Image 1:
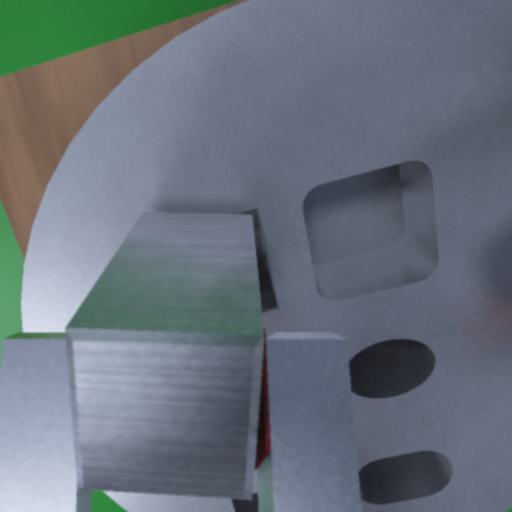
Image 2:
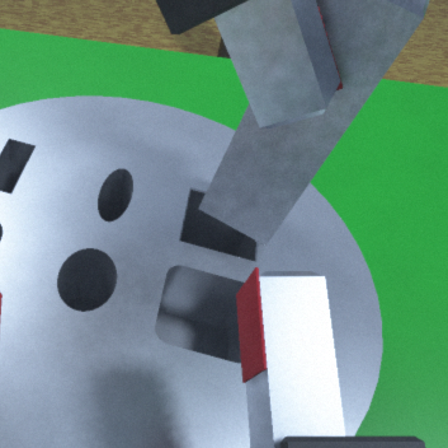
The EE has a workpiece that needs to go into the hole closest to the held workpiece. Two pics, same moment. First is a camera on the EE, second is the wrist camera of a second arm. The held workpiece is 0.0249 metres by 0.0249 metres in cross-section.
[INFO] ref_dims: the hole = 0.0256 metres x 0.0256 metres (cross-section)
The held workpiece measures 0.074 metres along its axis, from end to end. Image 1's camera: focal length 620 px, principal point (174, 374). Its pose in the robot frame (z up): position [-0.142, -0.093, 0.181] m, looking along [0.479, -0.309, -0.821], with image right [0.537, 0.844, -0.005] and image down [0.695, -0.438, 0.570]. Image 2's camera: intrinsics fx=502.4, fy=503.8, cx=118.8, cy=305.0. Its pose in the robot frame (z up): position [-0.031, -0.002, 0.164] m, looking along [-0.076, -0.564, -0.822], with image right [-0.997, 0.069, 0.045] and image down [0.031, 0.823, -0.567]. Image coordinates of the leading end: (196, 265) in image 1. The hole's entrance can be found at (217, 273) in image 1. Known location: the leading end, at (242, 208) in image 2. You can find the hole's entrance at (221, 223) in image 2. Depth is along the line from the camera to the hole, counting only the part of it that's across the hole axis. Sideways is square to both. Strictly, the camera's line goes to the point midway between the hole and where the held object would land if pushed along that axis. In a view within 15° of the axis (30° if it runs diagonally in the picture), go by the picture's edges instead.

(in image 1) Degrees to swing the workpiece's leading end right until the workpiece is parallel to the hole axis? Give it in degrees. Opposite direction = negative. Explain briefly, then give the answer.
Leading end at (196, 265)
50 mm back along its center line: (178, 348)
If it were straight, that would be at (196, 364)
The difference has a component of 16.6 px left
At about 5.97 px/mm, that's 16.6 / 5.97 = 2.8 mm
Its rear end leans asin(2.8 / 50) = 3° that way, so its leading end points right
Answer: -3
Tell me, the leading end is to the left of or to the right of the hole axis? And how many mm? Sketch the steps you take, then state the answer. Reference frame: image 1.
Leading end at (196, 265), hole at (217, 273)
Gap along the axis ≈ 5.1 mm
Pushed straight in, it lands at (196, 258)
Its miss has a component of 20.1 px left
Scale that way ≈ 4.05 px/mm
Offset = 20.1 / 4.05 = 5.0 mm
Answer: 5.0 mm left
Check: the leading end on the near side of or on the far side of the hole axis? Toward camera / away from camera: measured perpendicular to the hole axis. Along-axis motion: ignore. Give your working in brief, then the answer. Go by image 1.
Image 1: leading end at (196, 265), hole at (217, 273)
Image 2: leading end at (242, 208), hole at (221, 223)
Let g be the gap along the axis, d the offset away from image 1's camera, and s the offset to the right in image 1
s ≈ -5.0 mm
In image 1 it looks -2.5 mm out along the axis: 0.34 g + 0.94 d + 0.04 s = -2.5
In image 2 it looks 7.1 mm out along the axis: 0.73 g + 0.01 d - 0.69 s = 7.1
Solving: g = 5.1 mm, d = -4.3 mm
Answer: Near side
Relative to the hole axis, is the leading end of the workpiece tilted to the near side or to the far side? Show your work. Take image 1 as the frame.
If it were straight, the workpiece would be seen about 19° from end-on
It's seen about 16° from end-on
Its rear end leans 19 - 16 = 3° to the near side, so its leading end points to the far side
Answer: Far side
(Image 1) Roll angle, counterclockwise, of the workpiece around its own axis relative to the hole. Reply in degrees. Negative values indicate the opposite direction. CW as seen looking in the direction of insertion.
-16
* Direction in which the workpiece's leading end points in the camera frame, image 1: [0.09, -0.44, 0.89]
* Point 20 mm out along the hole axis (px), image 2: (241, 179)
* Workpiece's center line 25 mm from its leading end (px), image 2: (277, 149)
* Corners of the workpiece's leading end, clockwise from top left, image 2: (224, 176), (281, 206), (262, 244), (201, 211)
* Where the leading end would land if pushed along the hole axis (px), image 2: (237, 218)
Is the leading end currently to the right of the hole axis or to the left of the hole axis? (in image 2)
Right
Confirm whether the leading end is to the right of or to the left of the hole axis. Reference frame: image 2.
Right
